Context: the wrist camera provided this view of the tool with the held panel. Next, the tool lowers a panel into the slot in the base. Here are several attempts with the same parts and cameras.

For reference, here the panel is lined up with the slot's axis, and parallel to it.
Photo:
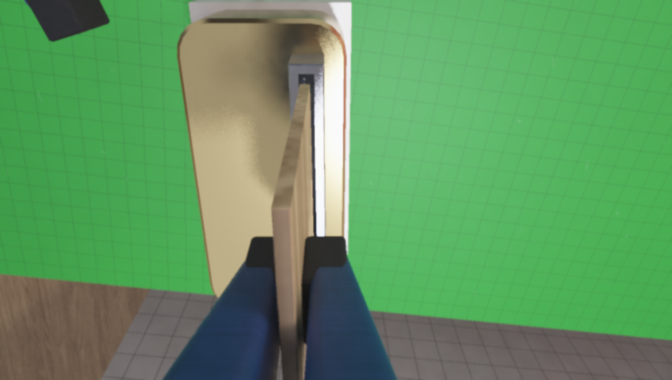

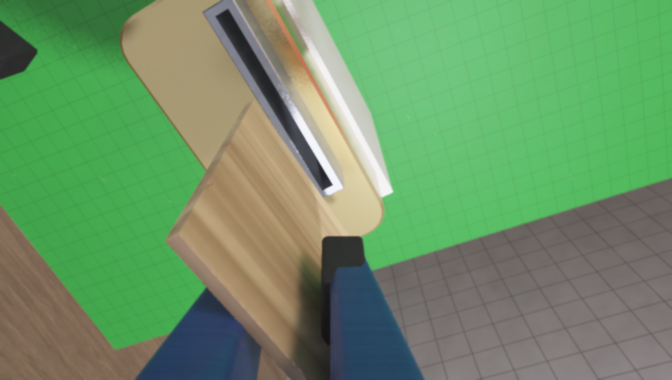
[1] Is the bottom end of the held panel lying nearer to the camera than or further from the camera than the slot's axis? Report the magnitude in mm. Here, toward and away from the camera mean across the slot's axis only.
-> 15.3 mm further

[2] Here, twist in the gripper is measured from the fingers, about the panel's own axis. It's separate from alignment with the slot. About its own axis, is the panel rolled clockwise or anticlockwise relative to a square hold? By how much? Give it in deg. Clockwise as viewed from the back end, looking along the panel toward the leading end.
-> 31° anticlockwise
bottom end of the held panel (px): (311, 189)
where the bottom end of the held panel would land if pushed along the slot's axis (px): (313, 163)

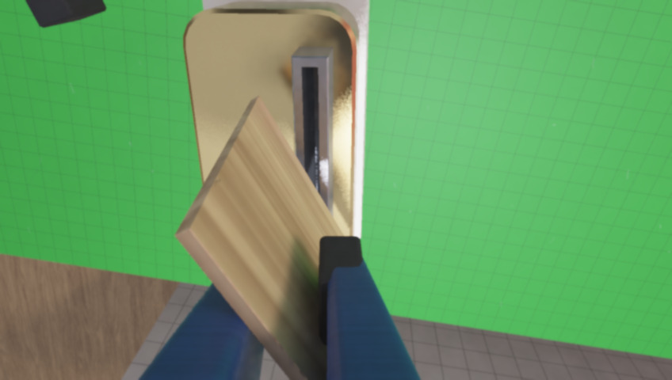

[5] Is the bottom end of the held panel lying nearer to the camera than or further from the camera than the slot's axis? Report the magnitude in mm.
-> 2.7 mm further

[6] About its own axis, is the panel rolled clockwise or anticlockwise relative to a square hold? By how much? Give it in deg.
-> 28° anticlockwise
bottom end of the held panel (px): (311, 189)
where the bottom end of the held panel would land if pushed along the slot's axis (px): (312, 185)

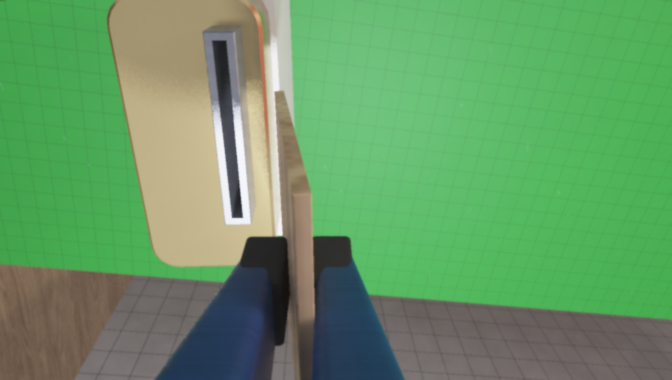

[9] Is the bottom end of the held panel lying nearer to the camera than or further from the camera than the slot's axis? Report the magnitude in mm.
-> 0.9 mm further

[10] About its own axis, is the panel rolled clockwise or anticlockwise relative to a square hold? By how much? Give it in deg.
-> 0°
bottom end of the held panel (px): (284, 195)
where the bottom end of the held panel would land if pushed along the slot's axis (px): (289, 158)

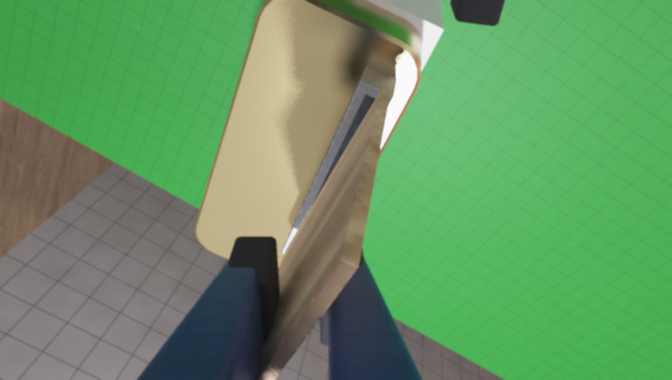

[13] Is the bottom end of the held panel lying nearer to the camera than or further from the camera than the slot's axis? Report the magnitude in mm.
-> 6.5 mm nearer

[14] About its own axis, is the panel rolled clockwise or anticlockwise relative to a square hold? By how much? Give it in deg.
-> 27° clockwise
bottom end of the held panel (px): (332, 179)
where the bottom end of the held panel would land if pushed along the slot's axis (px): (336, 167)

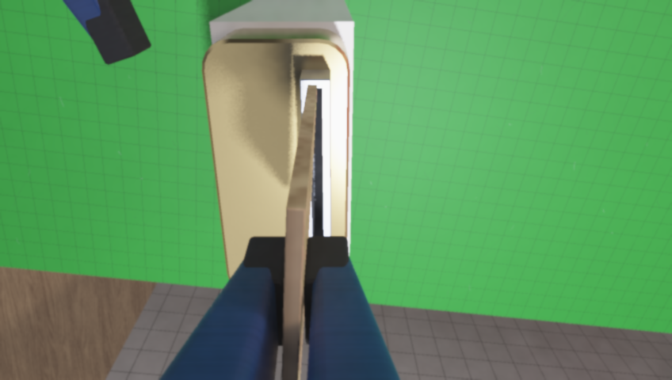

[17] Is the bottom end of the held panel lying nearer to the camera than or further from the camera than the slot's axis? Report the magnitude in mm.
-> 7.7 mm nearer

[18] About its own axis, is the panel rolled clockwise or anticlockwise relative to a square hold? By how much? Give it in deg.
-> 4° clockwise
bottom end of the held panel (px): (307, 189)
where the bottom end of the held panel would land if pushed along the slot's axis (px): (310, 155)

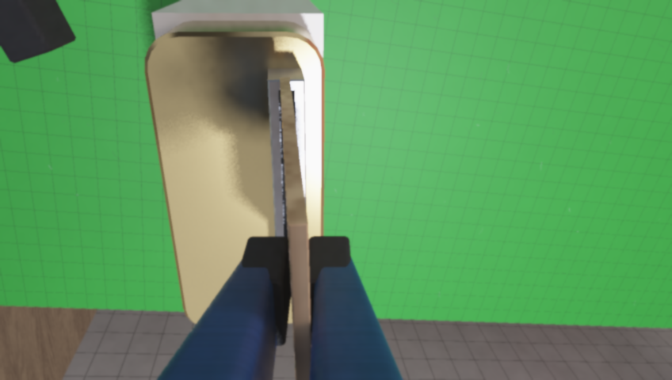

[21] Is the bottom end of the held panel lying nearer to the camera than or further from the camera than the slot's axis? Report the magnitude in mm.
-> 4.9 mm nearer

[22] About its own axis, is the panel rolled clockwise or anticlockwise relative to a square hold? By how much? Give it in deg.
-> 0°
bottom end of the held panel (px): (289, 182)
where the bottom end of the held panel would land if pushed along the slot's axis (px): (289, 179)

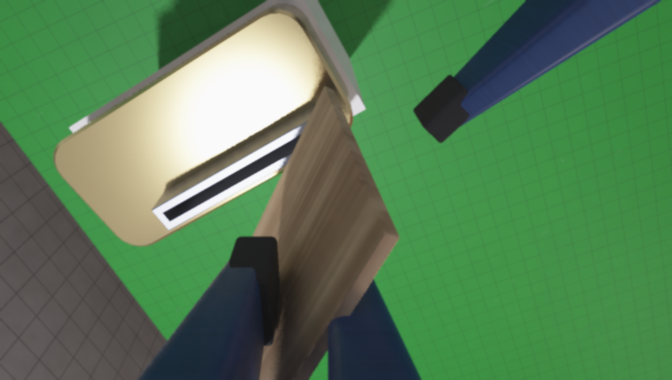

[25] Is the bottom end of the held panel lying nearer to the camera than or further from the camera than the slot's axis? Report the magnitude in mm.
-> 13.3 mm nearer

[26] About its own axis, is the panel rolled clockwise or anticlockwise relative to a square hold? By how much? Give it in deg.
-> 26° clockwise
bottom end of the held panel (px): (282, 182)
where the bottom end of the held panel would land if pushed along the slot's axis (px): (288, 151)
